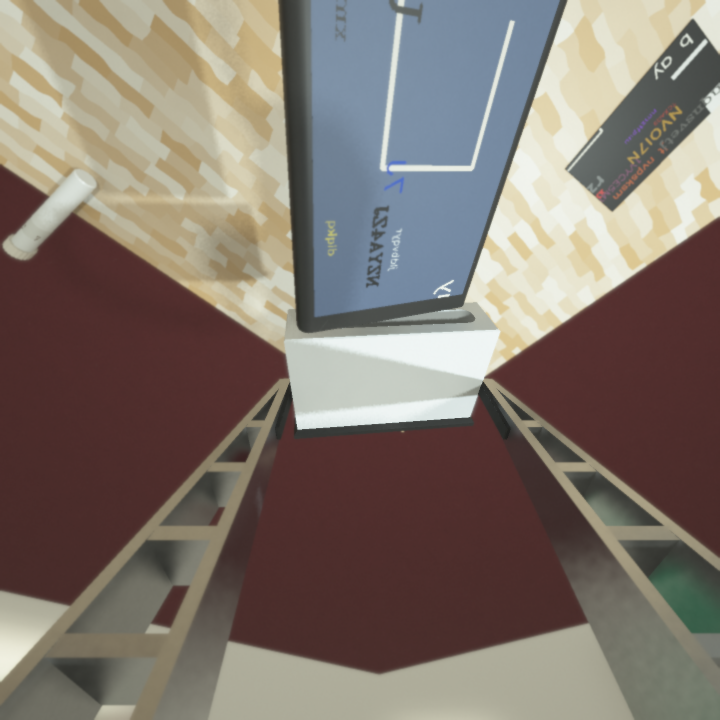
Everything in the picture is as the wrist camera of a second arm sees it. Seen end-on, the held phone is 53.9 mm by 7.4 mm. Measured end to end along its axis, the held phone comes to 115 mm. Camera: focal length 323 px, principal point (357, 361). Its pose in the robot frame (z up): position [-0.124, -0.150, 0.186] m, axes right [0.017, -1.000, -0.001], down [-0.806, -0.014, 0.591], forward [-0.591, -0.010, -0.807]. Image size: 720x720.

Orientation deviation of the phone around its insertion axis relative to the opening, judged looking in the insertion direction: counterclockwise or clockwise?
counterclockwise
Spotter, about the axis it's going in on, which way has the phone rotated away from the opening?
Counterclockwise
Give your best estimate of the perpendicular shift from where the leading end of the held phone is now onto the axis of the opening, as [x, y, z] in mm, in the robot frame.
[0.2, -1.6, -3.2]
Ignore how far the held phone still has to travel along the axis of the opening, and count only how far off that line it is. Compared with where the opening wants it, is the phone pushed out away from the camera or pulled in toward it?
Pulled in
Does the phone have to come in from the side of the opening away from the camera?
No
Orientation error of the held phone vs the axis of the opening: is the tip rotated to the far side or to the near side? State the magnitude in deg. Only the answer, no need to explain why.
2° to the far side
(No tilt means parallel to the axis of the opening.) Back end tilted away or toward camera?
toward
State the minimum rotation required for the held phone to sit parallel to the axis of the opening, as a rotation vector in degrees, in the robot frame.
[0, 2, 4]
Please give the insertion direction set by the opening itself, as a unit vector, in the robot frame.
[-1.00, 0.00, -0.05]
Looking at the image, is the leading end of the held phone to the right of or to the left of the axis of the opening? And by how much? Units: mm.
1.3 mm left
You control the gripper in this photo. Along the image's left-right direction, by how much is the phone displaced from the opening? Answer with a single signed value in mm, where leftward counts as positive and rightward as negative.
+1.3 mm
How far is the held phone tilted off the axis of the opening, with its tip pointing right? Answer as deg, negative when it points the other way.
-4
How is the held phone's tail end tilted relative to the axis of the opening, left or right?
Right
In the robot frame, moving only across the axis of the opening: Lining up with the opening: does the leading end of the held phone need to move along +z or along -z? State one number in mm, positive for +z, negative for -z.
-3.2
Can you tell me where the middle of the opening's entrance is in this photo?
(390, 319)
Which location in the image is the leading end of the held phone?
(386, 312)
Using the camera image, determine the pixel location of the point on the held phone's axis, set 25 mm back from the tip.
(400, 226)
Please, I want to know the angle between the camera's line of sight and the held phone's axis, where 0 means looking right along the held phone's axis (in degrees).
58
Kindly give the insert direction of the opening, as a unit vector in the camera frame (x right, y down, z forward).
[-0.02, 0.78, 0.63]
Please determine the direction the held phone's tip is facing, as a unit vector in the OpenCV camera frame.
[-0.08, 0.75, 0.66]
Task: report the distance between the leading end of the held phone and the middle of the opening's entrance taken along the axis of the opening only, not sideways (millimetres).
4.1
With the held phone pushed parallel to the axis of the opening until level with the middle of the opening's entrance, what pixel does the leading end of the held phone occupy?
(385, 324)
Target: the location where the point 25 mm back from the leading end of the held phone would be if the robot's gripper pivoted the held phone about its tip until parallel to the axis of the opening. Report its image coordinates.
(393, 225)
